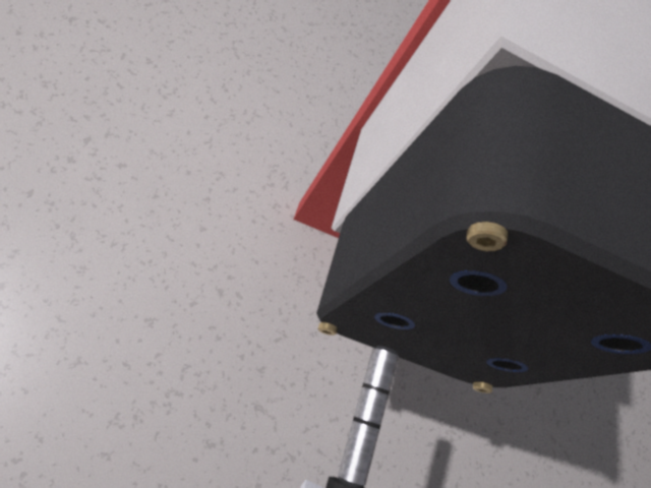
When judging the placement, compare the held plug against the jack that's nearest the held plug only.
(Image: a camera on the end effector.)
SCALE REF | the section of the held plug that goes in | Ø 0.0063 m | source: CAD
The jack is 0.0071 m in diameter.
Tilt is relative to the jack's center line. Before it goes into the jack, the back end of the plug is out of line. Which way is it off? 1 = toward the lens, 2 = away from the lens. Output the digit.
2

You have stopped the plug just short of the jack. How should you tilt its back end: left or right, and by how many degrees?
Right, 3°

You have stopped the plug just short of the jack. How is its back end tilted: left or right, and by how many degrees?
Left, 3°

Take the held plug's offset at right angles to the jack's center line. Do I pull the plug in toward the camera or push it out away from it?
Pull it in toward the camera, 1.9 mm.

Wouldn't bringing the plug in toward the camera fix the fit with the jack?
Yes
